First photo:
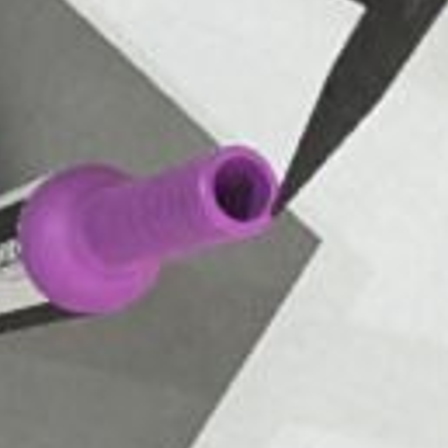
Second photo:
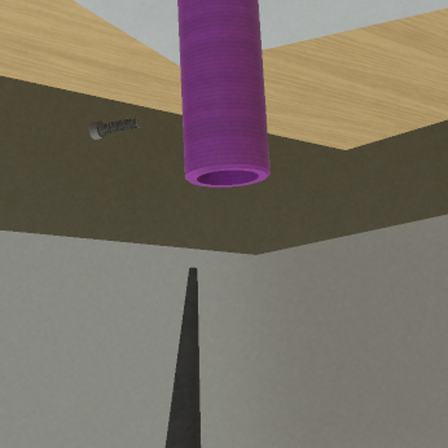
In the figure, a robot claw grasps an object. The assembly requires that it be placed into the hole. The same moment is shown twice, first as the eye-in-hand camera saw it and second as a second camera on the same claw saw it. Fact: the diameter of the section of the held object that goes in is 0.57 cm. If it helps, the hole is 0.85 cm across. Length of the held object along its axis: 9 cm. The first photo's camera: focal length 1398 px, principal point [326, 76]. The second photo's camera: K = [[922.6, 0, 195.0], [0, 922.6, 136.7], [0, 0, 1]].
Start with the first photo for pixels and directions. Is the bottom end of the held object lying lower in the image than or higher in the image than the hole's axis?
Lower
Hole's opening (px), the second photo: [227, 177]

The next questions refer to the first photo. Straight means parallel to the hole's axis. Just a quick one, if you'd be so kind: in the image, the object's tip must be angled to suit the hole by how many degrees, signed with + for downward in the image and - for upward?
-16°
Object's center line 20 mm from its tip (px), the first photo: [315, 147]
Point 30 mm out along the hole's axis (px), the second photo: [240, 408]
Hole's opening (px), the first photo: [242, 189]
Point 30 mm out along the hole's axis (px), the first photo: [377, 145]
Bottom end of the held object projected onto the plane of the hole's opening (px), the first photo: [224, 227]
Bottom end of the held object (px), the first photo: [273, 213]
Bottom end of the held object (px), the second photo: [193, 269]

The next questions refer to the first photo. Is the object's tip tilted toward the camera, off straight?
No.

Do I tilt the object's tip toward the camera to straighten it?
Yes.
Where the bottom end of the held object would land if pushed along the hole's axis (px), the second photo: [189, 183]

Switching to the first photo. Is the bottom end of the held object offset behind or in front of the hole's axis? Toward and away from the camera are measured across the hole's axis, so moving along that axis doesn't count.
In front

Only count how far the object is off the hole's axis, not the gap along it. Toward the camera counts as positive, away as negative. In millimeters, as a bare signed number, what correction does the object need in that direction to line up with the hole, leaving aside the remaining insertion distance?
-4.0
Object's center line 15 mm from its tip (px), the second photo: [187, 376]
